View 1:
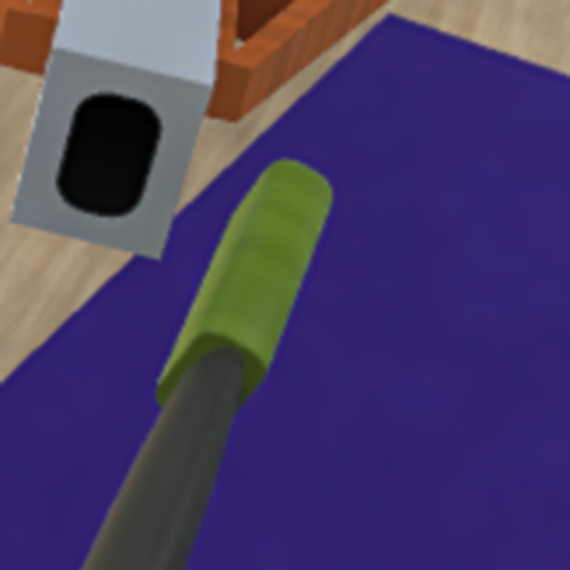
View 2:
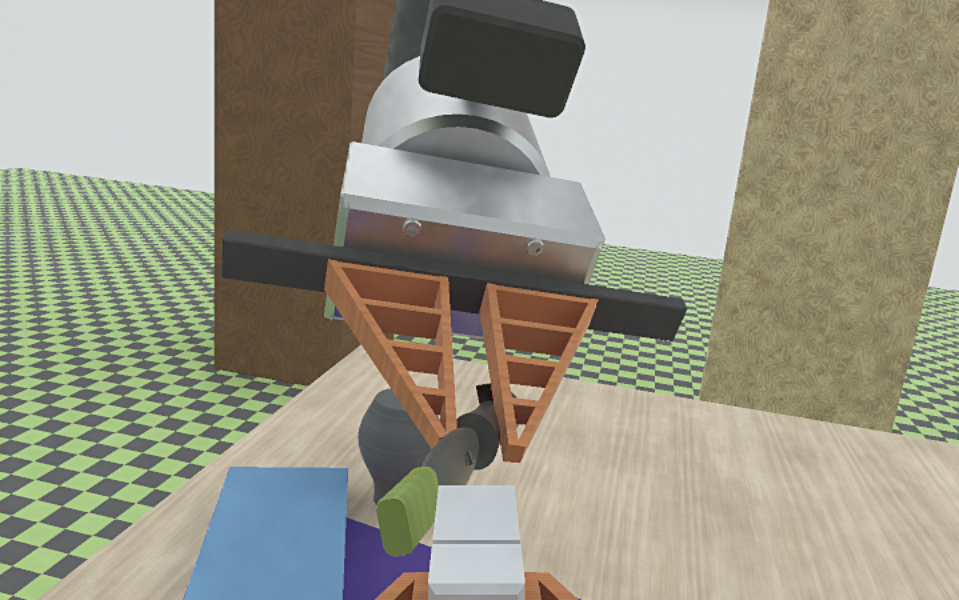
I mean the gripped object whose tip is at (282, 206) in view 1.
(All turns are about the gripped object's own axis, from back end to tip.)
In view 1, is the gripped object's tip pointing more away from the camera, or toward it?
away
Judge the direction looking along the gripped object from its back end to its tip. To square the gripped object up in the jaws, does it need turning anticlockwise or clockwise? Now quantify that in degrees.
anticlockwise, 21°
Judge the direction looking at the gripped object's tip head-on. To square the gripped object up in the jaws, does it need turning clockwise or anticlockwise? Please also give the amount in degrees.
clockwise, 21°
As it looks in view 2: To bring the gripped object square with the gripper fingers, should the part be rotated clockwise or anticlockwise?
clockwise
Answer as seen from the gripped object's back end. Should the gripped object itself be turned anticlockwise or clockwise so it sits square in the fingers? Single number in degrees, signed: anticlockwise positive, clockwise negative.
21
